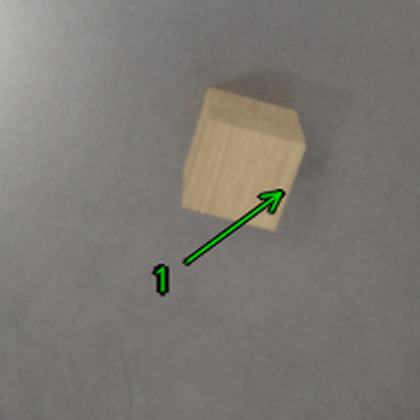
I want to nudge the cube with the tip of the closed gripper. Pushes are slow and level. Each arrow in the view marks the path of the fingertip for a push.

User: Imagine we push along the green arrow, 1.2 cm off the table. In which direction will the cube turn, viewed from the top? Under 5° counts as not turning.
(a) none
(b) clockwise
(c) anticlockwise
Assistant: c
